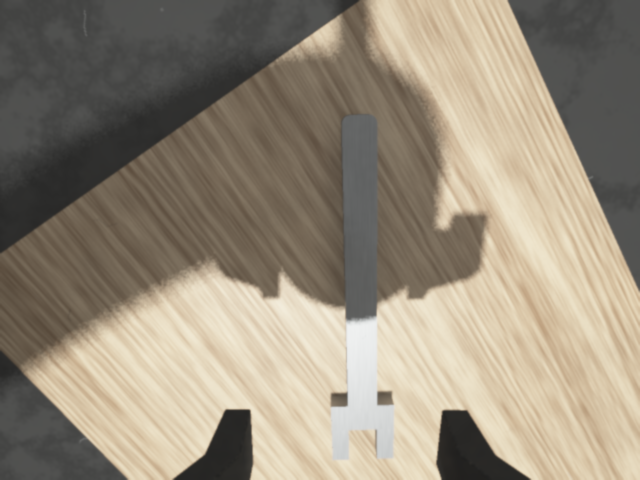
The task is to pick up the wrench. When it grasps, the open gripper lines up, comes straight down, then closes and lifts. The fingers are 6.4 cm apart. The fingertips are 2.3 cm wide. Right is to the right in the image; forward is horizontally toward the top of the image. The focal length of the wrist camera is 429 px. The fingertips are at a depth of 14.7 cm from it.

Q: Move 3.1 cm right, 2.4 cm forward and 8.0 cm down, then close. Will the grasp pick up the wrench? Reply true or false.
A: true

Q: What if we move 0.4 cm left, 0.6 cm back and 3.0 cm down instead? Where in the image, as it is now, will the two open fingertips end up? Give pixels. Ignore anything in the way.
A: (253, 395) and (407, 396)

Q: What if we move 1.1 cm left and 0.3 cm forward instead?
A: (220, 429) and (408, 430)

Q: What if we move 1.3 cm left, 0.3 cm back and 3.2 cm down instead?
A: (232, 386) and (386, 386)

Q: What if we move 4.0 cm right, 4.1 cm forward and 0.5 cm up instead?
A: (375, 338) and (585, 339)

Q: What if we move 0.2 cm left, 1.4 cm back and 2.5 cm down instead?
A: (259, 420) and (415, 420)
